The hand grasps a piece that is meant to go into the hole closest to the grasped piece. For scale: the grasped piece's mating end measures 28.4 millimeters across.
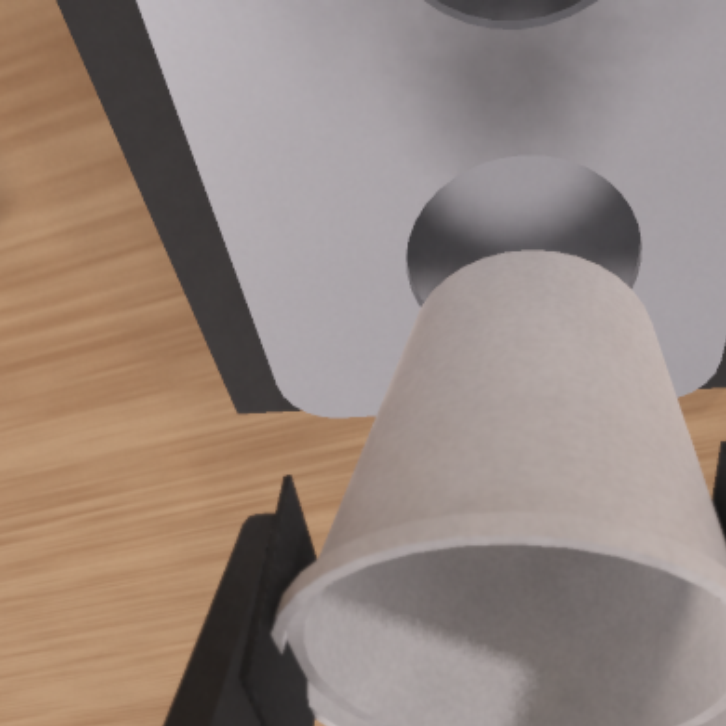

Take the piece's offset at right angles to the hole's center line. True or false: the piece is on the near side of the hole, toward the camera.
True

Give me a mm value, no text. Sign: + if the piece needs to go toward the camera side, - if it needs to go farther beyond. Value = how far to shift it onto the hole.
-11

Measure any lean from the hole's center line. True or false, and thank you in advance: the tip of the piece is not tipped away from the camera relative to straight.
False

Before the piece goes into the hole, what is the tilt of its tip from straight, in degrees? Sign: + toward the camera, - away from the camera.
-3°

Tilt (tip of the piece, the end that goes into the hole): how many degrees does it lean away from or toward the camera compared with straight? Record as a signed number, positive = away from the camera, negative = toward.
3°

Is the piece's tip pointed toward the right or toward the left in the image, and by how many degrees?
Toward the right, 4°

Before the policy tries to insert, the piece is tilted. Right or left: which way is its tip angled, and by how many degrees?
Right, 4 degrees

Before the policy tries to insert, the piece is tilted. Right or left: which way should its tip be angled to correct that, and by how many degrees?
Left, 4 degrees
